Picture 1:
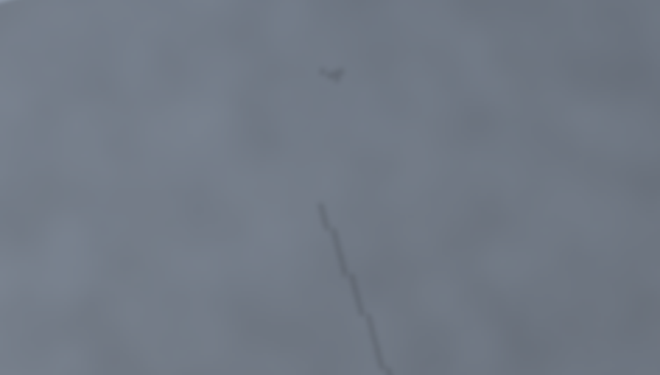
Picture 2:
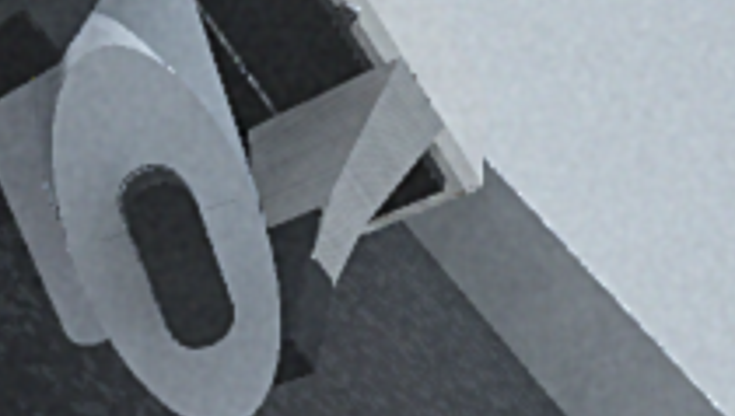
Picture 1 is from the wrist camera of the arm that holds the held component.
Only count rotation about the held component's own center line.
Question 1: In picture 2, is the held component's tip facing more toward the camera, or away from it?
Toward

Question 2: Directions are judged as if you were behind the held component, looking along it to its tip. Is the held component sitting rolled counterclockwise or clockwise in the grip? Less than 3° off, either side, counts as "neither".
Counterclockwise
